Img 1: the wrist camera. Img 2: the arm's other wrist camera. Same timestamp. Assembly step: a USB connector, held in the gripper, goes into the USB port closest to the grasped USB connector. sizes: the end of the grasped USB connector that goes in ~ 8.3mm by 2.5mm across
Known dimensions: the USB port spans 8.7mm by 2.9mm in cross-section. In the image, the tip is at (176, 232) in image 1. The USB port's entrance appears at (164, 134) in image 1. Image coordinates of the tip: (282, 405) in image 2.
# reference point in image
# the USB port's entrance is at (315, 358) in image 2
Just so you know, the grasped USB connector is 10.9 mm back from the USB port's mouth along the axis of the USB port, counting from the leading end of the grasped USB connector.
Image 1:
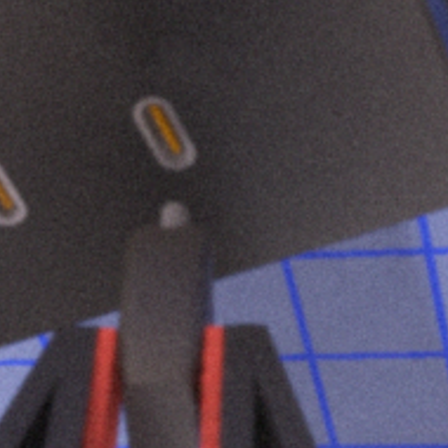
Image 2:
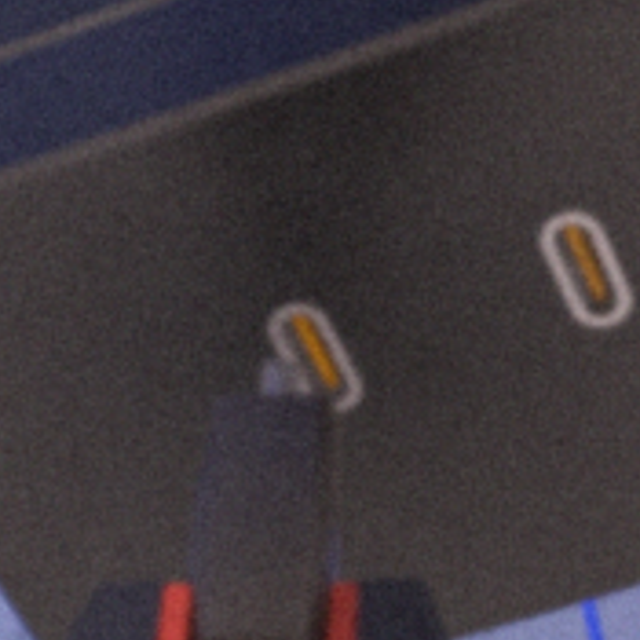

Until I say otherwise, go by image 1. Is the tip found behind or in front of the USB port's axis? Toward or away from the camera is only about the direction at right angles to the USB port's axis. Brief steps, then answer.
Image 1: tip at (176, 232), USB port at (164, 134)
Image 2: tip at (282, 405), USB port at (315, 358)
Let g be the gap along the axis, d the offset away from image 1's camera, and s the offset to the right in image 1
s ≈ 2.1 mm
In image 1 it looks 10.1 mm out along the axis: 0.6 g + 0.8 d - 0.01 s = 10.1
In image 2 it looks 3.2 mm out along the axis: 0.62 g - 0.79 d - 0.02 s = 3.2
Solving: g = 10.9 mm, d = 4.5 mm
Answer: behind
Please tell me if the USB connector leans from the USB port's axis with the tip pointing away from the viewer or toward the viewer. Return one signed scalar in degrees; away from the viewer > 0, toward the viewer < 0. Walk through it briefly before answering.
If it were straight, the USB connector would be seen about 40° from end-on
It's seen about 40° from end-on
Its back end leans 40 - 40 = 0°
Answer: 0
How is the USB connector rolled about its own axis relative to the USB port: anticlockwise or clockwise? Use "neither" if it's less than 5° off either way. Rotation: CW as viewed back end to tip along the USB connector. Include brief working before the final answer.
Across its tip, its midline runs from (164, 232) to (188, 232)
Matched to the USB port, that would run from (165, 236) to (187, 229)
So it's rolled about 22° clockwise
Answer: clockwise
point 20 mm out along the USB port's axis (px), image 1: (152, 256)
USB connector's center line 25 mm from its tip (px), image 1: (161, 413)
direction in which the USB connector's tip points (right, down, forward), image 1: [-0.02, -0.53, 0.85]
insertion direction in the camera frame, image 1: [-0.02, -0.53, 0.85]
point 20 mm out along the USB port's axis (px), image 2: (302, 552)
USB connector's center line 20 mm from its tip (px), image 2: (264, 621)
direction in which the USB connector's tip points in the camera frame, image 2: [-0.02, -0.53, 0.85]
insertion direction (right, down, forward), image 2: [-0.02, -0.53, 0.85]
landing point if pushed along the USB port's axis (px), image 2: (290, 306)
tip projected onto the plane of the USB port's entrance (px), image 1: (181, 168)
